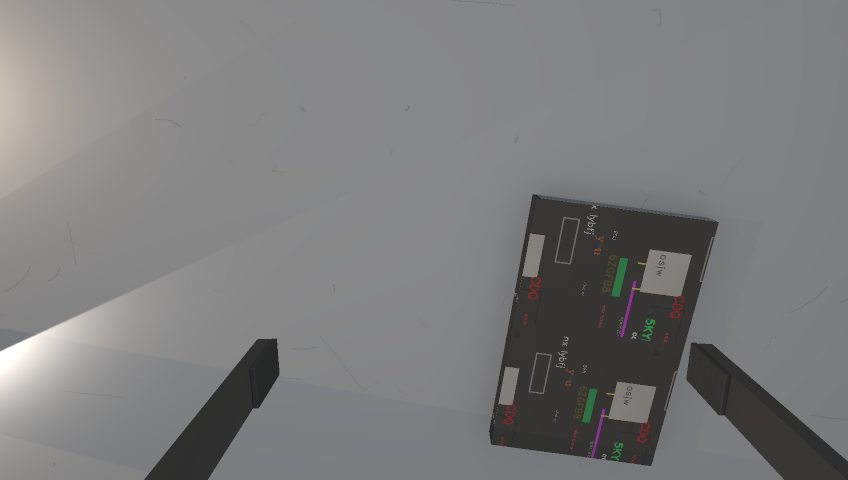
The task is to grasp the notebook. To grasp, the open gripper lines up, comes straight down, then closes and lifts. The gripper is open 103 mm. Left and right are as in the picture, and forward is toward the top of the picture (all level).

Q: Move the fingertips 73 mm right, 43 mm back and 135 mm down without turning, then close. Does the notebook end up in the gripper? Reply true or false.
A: true

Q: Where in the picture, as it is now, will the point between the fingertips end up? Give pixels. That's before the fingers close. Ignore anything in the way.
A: [599, 315]

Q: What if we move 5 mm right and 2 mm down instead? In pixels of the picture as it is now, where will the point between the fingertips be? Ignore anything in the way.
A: [500, 354]

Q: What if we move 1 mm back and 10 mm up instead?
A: [483, 383]
